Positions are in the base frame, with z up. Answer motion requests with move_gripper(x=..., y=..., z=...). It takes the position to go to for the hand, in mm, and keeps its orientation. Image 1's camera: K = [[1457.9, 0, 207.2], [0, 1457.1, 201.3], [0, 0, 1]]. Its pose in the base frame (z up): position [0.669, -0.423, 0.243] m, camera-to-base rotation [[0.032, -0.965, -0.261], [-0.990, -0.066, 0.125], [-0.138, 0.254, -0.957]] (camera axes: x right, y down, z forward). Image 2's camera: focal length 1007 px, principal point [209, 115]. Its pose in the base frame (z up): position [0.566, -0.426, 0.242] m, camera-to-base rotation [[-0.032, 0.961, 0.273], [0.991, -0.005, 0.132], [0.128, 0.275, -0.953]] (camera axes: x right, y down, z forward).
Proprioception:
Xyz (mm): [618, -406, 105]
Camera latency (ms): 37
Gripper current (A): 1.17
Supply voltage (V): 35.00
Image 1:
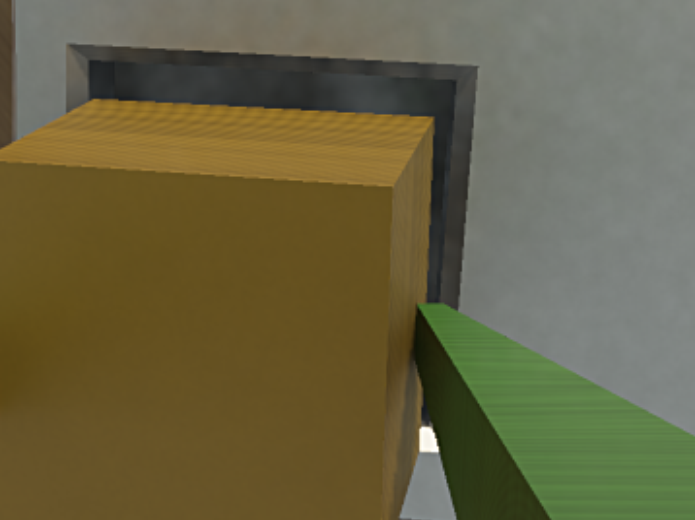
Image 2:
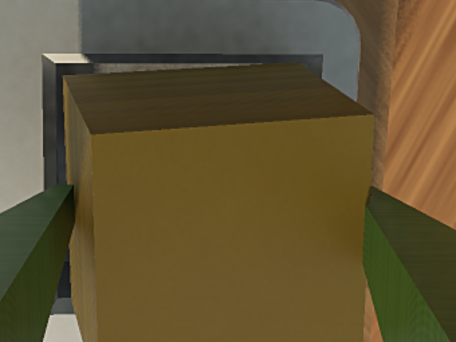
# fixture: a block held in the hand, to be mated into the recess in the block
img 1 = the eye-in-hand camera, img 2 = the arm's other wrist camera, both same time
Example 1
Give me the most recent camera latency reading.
37 ms
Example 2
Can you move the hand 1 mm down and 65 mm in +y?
move_gripper(x=618, y=-341, z=104)
